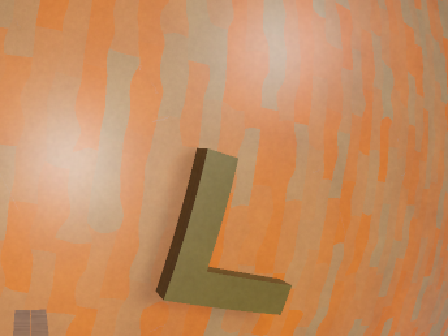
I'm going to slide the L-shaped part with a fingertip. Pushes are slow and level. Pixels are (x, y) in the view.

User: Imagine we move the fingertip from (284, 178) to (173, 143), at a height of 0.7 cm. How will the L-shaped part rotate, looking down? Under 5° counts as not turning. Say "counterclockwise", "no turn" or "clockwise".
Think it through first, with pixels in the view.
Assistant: In the view, it goes mostly left.
The center of mass is at (219, 258).
The push's line passes above the center of mass.
Pushing left, above the center of mass, turns it counterclockwise.
Answer: counterclockwise
